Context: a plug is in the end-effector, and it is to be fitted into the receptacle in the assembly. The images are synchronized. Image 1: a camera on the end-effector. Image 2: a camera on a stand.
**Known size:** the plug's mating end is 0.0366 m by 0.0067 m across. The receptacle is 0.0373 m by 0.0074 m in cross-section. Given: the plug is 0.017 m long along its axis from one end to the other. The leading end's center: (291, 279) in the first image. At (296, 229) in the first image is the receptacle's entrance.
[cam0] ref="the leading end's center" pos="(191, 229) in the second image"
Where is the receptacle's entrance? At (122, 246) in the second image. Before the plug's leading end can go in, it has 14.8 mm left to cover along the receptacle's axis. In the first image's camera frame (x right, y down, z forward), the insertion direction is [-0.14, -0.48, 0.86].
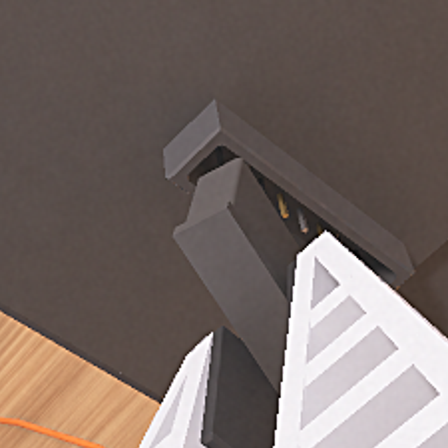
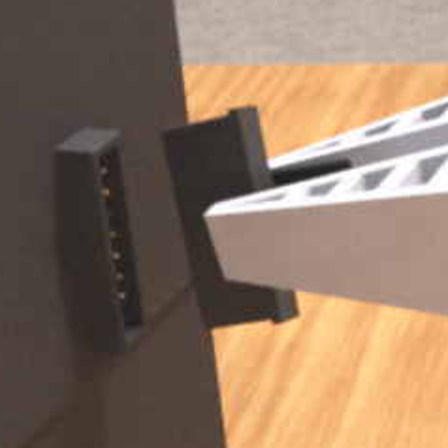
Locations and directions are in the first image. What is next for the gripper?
Tilt the plug's tail end 9° right and 12° away from the camera, pivoting on its leading end. Twist it 15° counterclockwise, as seen from its tail end. Move the plug 2.4 mm right and 3.9 mm away from the camera. Then slide it straight in.

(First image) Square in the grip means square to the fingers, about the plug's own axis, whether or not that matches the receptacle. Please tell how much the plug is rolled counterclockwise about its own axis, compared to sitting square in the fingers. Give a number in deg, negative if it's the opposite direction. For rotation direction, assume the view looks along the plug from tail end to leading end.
-16

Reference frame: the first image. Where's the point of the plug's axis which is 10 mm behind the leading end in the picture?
(288, 321)

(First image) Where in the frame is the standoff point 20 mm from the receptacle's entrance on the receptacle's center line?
(321, 323)

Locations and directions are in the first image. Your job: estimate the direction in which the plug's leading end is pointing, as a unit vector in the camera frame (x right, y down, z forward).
[0.05, -0.33, 0.94]

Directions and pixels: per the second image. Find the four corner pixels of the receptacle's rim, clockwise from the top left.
(97, 158), (117, 143), (144, 326), (127, 343)

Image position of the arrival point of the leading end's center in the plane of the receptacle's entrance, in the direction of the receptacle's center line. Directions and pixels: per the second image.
(119, 223)

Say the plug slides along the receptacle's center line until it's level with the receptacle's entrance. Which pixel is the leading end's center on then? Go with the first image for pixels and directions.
(275, 212)
